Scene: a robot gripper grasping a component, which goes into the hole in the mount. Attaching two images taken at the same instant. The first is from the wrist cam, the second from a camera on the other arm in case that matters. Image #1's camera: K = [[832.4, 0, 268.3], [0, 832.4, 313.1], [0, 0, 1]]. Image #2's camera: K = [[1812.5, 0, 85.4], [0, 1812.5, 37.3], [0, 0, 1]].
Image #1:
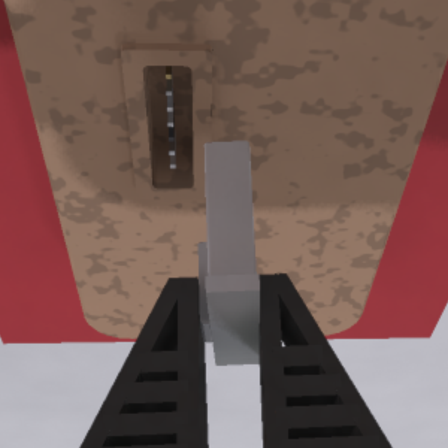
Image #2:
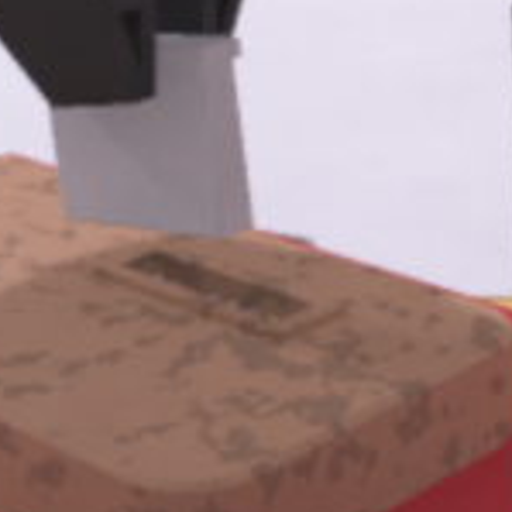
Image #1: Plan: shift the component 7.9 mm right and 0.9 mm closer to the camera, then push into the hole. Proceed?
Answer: Not yet. That move goes the wrong way. Tilt the component's rear end 7.3° closer to the camera, pivoting on its leading end. Turn it 3.3° clockwise, as seen from its rear end. Shift the component 7.9 mm left and 0.9 mm closer to the camera. Then push it straight in.
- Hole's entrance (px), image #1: [170, 133]
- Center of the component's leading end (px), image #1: [229, 190]
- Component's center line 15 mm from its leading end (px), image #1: [233, 293]
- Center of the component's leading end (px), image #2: [156, 222]
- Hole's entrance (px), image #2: [213, 283]
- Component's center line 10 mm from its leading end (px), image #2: [144, 134]
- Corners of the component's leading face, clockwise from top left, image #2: [62, 220], [96, 206], [256, 225], [222, 240]
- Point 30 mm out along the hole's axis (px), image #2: [207, 26]
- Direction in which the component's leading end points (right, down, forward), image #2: [0.14, 0.98, 0.16]
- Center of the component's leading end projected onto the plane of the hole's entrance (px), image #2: [158, 302]
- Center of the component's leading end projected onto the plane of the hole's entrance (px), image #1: [227, 137]
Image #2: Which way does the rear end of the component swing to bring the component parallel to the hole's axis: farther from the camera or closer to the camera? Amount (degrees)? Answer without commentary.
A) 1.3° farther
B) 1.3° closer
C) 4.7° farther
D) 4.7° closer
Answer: D
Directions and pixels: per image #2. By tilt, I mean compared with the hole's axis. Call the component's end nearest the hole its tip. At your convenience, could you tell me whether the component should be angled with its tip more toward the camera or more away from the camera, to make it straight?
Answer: Away
